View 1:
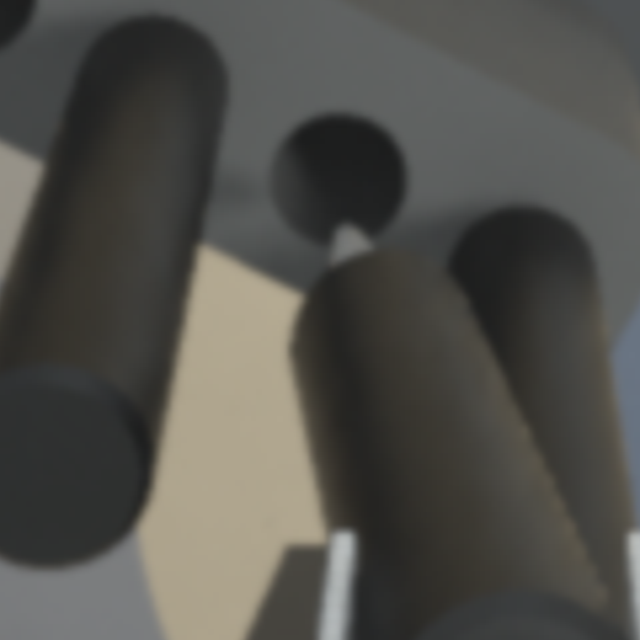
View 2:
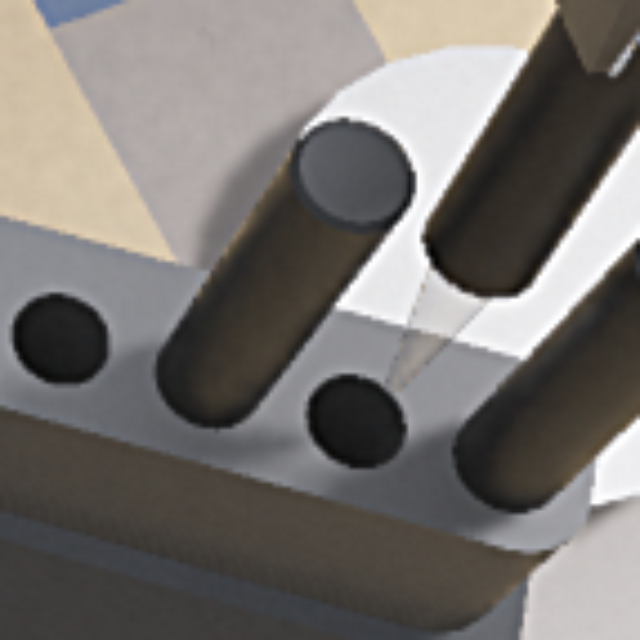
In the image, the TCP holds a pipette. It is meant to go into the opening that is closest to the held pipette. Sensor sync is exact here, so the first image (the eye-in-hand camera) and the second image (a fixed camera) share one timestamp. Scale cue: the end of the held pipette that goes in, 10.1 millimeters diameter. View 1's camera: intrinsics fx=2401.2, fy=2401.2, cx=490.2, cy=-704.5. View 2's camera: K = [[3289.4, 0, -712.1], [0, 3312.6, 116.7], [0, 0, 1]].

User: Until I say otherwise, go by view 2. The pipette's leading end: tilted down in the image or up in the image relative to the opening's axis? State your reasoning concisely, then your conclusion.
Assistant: Leading end at (391, 388)
50 mm back along its center line: (536, 164)
If it were straight, that would be at (519, 237)
The difference has a component of 78.4 px up in the image
At about 7.78 px/mm, that's 78.4 / 7.78 = 10.1 mm
Its tail end leans asin(10.1 / 50) = 12° that way, so its leading end points down in the image
Answer: Down
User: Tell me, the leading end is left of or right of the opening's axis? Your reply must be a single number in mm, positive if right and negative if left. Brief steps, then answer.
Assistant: Leading end at (391, 388), opening at (355, 421)
Gap along the axis ≈ 12.2 mm
Pushed straight in, it lands at (363, 420)
Its miss has a component of 8.2 px right
Scale that way ≈ 7.33 px/mm
Offset = 8.2 / 7.33 = 1.1 mm
Answer: 1.1
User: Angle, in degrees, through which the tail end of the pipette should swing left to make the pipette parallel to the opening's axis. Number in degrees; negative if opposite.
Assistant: 5
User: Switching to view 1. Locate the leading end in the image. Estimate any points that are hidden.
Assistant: (346, 237)
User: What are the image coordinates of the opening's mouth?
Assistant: (338, 179)
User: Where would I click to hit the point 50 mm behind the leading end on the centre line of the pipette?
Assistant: (408, 423)
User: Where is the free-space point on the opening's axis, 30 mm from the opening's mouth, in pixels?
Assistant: (327, 332)
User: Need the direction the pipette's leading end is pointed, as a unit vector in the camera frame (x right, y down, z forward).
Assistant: [-0.15, 0.11, 0.98]
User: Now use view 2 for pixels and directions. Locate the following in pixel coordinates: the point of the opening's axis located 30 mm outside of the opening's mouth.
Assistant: (425, 339)
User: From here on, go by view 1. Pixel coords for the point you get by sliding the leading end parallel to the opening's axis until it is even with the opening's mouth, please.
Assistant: (350, 180)
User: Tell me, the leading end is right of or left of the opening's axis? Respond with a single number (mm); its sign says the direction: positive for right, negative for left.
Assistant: 1.1
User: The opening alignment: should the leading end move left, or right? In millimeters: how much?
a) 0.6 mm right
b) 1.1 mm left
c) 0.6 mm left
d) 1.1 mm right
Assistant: b
